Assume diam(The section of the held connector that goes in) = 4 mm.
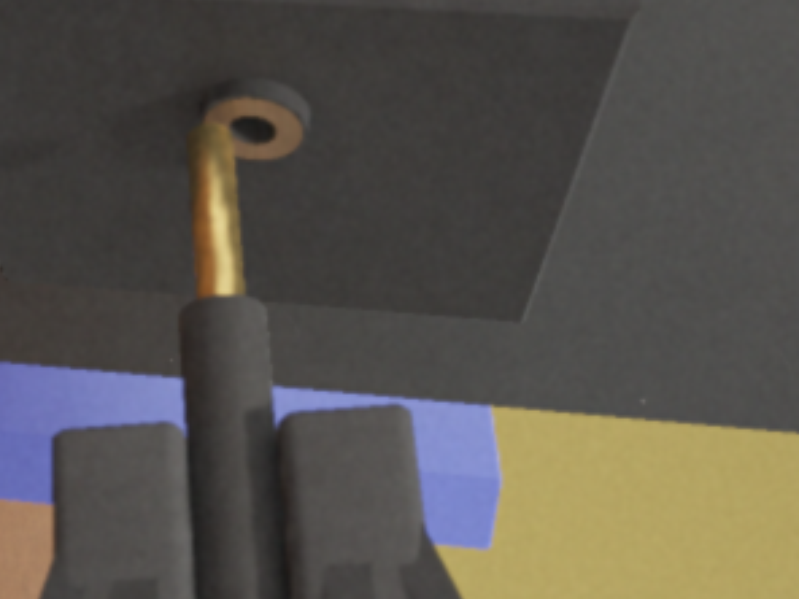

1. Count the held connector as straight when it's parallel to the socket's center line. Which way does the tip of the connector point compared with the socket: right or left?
Left
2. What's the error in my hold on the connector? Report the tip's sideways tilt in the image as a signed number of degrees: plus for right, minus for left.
-11°
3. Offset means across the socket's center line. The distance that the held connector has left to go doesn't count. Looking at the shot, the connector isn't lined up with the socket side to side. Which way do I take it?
Right
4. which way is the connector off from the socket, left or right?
left
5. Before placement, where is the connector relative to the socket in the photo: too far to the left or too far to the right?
It's too far to the left.
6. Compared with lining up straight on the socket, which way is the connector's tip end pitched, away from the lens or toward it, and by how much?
Away from the lens, 2°
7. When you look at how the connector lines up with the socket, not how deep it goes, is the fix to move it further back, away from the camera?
Yes
